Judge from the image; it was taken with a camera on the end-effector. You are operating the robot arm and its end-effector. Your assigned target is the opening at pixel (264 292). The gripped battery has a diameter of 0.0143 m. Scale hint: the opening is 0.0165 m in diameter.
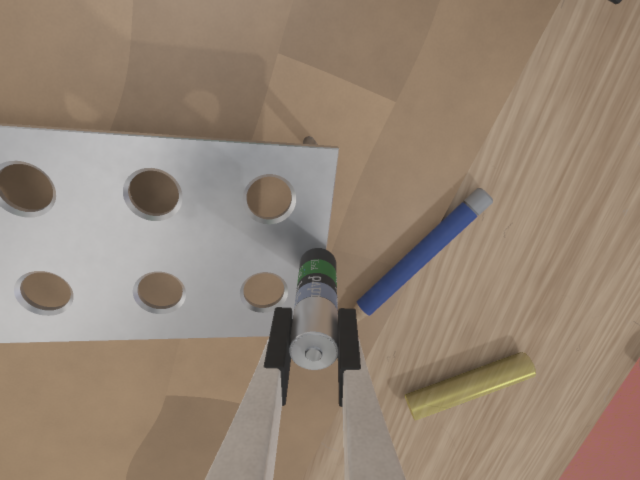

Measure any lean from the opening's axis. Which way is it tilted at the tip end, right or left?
right
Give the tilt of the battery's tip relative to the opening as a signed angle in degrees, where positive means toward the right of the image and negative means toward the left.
+11.1°
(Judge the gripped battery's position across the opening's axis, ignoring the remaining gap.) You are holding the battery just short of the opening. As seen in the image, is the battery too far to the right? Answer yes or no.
Yes
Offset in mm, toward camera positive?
8.8 mm
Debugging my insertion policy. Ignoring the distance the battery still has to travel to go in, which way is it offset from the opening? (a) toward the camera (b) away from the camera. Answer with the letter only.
a
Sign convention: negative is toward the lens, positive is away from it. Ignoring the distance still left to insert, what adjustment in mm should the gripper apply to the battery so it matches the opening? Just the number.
8.8
